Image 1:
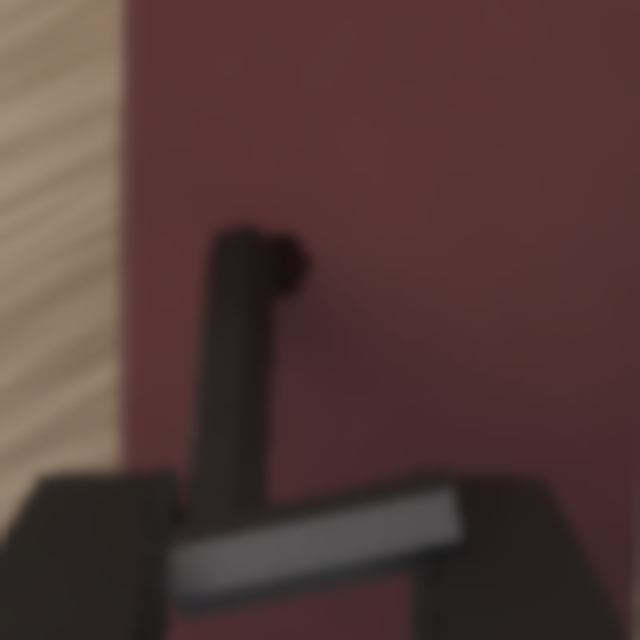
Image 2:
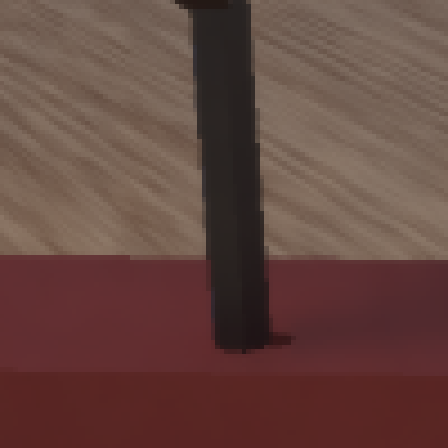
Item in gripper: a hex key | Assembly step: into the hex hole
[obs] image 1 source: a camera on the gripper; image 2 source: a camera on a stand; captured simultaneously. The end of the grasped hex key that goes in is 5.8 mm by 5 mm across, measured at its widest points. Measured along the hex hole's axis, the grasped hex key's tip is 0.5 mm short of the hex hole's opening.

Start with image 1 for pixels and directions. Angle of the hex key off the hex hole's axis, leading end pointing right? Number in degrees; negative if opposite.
8

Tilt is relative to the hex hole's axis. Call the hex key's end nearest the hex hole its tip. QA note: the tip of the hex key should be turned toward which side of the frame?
Left

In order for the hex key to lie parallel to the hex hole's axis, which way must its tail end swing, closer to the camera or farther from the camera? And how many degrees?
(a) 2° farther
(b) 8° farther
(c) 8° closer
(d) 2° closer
a

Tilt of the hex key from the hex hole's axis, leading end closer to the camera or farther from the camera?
farther

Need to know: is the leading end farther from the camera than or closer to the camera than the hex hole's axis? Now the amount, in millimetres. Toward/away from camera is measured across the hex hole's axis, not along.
2 mm closer

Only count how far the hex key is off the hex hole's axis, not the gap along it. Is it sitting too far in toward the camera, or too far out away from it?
Too far in toward the camera

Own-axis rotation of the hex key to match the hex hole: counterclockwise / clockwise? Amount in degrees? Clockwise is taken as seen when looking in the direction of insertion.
14° clockwise

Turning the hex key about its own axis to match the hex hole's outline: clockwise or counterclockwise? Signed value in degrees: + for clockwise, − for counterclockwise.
14
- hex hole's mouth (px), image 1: [274, 267]
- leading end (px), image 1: [241, 254]
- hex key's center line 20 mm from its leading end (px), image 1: [232, 381]
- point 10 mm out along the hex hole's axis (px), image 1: [292, 327]
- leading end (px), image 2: [242, 342]
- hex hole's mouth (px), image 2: [262, 340]
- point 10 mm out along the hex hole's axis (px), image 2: [258, 232]
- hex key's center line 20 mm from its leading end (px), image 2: [227, 133]
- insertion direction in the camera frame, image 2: [0.00, 0.94, 0.35]
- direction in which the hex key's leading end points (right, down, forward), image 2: [0.00, 0.87, 0.49]
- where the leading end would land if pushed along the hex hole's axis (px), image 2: [242, 347]
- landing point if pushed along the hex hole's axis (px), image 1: [240, 251]

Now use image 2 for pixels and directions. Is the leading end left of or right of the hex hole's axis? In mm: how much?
2 mm left
